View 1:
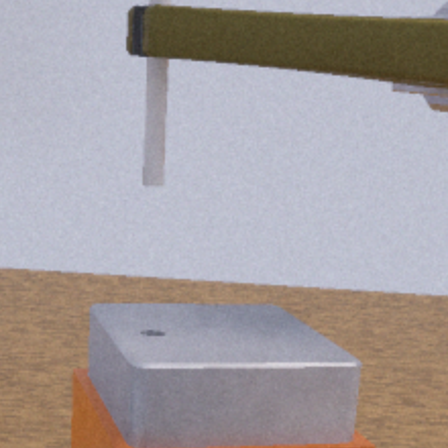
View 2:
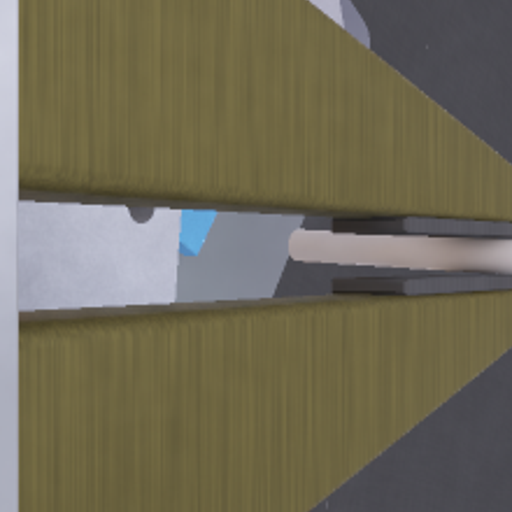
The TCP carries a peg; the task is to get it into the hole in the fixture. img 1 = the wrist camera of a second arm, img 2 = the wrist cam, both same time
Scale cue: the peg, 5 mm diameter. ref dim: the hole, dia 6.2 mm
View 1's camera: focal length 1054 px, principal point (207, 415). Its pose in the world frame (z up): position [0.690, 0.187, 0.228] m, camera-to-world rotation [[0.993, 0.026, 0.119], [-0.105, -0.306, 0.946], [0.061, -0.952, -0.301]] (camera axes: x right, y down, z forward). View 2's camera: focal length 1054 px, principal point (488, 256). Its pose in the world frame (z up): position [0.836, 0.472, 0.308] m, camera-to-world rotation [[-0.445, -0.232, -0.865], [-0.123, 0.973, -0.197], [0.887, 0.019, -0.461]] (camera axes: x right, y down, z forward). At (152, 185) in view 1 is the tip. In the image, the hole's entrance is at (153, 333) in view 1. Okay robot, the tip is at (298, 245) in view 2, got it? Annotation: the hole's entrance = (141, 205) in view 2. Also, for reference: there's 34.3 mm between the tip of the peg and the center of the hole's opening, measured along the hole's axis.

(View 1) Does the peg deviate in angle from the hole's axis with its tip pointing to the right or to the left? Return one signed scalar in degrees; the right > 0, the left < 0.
0
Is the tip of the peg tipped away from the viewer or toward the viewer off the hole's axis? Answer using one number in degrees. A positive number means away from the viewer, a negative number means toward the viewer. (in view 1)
-2
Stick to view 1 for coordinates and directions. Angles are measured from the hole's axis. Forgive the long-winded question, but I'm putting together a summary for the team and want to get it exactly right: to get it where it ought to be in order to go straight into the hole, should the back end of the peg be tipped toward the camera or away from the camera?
Toward
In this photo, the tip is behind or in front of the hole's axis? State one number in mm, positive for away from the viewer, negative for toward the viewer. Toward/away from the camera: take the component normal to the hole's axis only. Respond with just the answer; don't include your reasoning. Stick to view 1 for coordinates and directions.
6.2
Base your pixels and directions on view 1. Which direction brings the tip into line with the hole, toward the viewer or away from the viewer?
toward
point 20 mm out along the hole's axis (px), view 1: (157, 250)
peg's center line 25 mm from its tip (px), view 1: (157, 75)
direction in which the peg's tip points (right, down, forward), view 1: [-0.05, 0.96, 0.27]
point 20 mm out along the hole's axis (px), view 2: (230, 205)
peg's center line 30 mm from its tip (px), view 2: (462, 254)
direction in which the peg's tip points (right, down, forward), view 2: [-0.88, -0.05, 0.46]
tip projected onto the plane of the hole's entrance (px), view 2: (140, 242)
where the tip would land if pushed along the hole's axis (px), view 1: (146, 327)
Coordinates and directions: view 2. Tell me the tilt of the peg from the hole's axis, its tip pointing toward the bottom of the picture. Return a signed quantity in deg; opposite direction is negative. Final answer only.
-2
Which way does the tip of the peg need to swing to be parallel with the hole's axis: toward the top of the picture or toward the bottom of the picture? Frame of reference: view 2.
down
